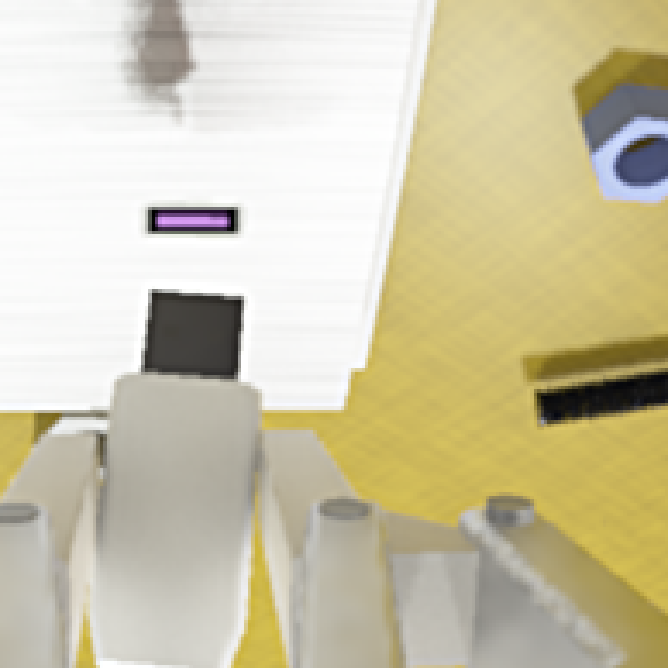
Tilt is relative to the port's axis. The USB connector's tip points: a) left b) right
b

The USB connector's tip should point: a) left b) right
a

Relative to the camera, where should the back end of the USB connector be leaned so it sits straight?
Toward the camera

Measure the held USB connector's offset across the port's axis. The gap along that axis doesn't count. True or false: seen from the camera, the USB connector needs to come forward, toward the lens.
False

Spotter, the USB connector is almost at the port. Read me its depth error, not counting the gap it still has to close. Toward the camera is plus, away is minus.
+4.4 mm

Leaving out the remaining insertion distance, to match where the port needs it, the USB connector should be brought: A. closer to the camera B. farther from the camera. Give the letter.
B
